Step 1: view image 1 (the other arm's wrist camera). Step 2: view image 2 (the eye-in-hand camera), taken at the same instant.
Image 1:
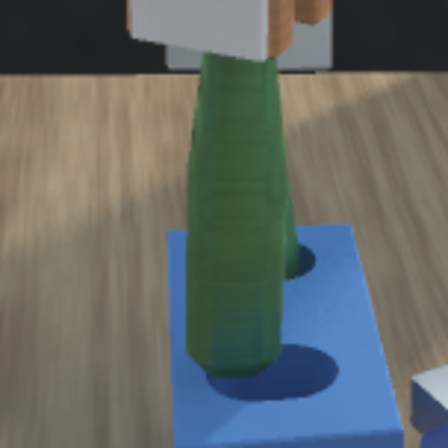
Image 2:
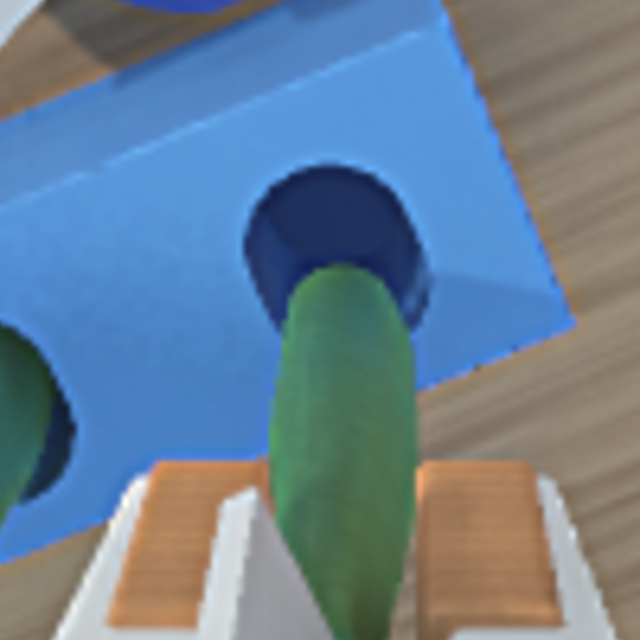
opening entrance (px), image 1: [273, 372]
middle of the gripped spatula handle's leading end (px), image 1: [233, 368]
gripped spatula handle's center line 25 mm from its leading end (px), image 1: [236, 243]
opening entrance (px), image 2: [338, 265]
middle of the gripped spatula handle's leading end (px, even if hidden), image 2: [352, 324]
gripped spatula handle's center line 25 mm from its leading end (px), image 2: [347, 407]
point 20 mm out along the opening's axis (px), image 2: [345, 330]
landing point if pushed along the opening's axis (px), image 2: [351, 323]
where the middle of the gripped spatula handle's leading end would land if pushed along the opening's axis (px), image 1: [234, 370]
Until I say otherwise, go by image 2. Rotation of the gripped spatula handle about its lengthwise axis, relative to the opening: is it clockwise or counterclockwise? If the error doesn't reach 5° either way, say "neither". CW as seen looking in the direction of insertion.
neither
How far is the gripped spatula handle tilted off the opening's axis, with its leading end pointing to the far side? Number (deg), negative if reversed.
3
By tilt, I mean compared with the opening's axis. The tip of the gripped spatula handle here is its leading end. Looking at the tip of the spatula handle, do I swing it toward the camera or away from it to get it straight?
Toward
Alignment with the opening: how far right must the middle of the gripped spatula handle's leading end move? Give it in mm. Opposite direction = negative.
-1
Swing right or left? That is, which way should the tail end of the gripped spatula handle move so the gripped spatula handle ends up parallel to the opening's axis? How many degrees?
3° right
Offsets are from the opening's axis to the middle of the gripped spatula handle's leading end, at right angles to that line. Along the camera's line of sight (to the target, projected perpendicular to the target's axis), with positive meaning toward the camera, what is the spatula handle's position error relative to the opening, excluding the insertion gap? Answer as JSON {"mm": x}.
{"mm": -7}
